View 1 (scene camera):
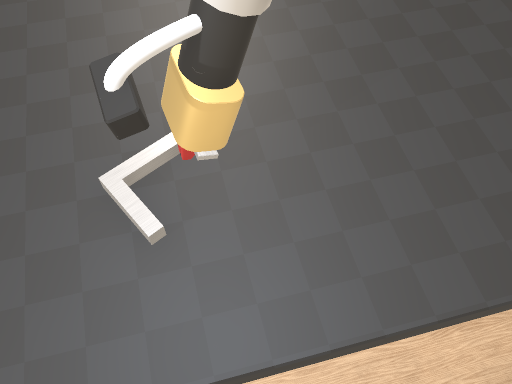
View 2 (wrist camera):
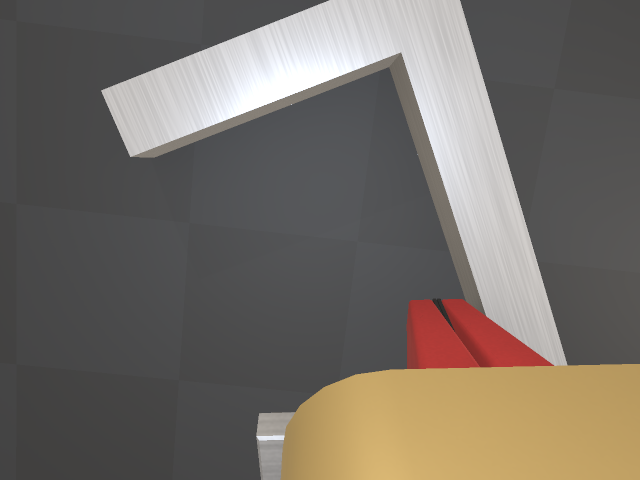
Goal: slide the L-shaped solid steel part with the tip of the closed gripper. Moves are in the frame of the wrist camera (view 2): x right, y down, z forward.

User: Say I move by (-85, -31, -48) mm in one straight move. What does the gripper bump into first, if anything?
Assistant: Nothing
